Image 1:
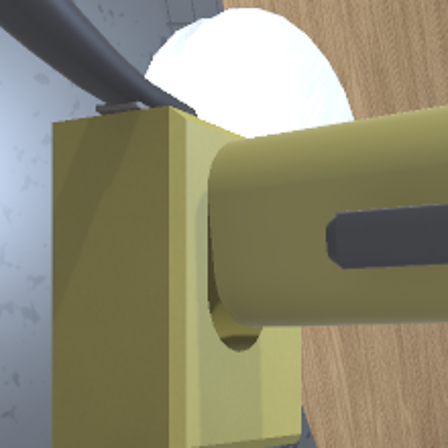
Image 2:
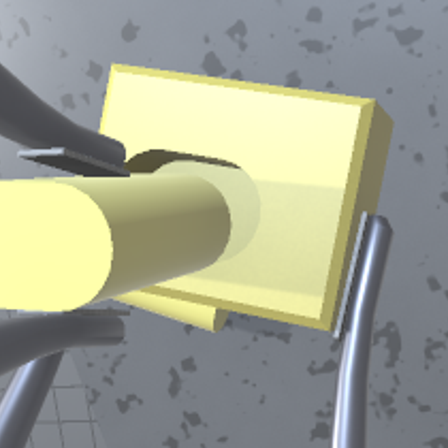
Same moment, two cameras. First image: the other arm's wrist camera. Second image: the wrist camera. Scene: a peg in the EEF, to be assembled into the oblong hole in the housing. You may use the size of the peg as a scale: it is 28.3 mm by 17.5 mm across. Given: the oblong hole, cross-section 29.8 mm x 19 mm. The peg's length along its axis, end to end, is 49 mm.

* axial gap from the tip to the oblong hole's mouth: 3.9 mm
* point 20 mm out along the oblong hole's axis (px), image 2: (140, 192)
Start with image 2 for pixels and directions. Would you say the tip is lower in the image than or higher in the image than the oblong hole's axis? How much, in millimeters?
4.3 mm lower
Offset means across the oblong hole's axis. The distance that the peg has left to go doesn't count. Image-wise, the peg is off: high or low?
Low
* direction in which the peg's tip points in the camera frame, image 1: [-0.80, -0.01, 0.60]
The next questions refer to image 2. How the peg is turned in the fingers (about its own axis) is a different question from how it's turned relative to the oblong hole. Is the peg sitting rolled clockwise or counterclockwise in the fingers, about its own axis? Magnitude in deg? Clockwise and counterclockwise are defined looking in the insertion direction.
3° clockwise
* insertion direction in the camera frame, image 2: [0.31, 0.02, 0.95]
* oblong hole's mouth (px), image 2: (182, 205)
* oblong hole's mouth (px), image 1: (238, 256)
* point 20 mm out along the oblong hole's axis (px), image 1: (356, 249)
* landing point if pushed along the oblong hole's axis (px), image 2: (164, 224)
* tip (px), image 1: (248, 234)
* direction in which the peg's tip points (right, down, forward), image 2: [0.33, -0.13, 0.94]
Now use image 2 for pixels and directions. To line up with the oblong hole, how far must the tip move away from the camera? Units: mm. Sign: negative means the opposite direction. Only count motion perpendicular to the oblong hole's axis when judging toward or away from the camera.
-2.5
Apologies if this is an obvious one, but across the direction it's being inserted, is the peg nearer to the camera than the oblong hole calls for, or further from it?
further
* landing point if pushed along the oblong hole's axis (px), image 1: (225, 236)
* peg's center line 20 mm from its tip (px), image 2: (109, 230)
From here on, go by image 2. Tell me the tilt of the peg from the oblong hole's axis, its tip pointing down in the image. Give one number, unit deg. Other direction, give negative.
-9
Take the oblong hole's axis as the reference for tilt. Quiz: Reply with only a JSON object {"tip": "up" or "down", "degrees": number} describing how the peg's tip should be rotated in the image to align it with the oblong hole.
{"tip": "down", "degrees": 9}
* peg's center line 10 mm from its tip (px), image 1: (302, 229)
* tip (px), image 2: (156, 222)
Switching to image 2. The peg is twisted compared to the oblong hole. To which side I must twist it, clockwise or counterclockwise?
Clockwise
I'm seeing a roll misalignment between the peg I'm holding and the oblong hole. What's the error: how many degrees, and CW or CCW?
8° CCW
